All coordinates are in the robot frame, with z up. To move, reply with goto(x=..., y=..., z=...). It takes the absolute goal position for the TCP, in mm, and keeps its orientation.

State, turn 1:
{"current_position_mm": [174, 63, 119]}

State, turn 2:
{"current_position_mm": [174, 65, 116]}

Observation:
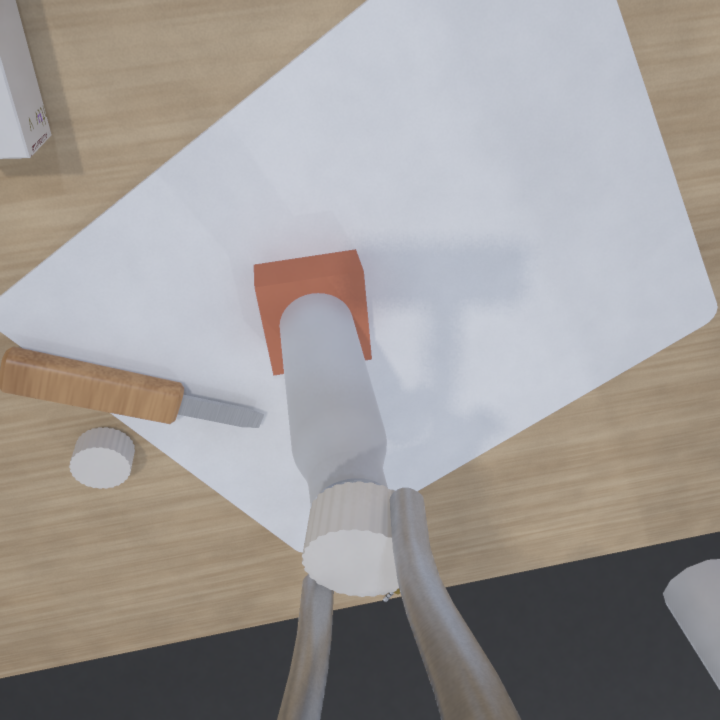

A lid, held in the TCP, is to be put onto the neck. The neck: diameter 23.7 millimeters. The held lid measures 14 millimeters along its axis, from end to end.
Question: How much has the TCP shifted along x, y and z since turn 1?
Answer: [0, 2, -3]

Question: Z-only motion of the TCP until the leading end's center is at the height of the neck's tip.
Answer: goto(x=174, y=65, z=102)

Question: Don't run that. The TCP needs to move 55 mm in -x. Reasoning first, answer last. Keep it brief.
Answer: Now at [174, 65, 116]
Move by [-55, 0, 0]
x: 174 - 55 = 119
y: 65 + 0 = 65
z: 116 + 0 = 116
=> goto(x=119, y=65, z=116)
